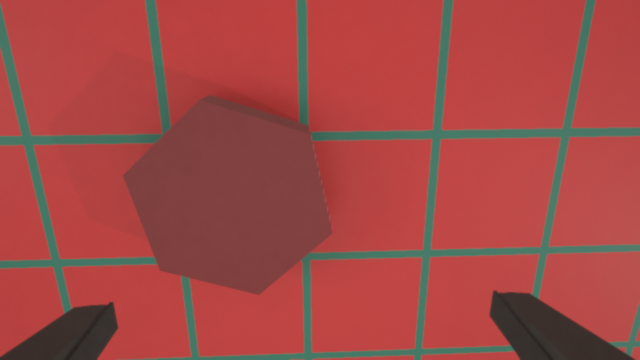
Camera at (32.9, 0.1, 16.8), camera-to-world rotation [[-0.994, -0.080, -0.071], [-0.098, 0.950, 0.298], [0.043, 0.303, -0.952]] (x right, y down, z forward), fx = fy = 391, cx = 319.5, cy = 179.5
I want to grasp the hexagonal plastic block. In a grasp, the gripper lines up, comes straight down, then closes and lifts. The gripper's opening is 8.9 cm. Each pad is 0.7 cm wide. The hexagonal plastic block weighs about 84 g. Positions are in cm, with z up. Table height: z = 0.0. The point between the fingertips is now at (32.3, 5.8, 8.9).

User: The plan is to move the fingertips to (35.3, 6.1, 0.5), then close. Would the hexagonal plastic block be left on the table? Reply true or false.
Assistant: false

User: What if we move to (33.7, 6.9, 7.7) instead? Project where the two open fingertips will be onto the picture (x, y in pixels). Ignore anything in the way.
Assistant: (83, 321) and (412, 311)
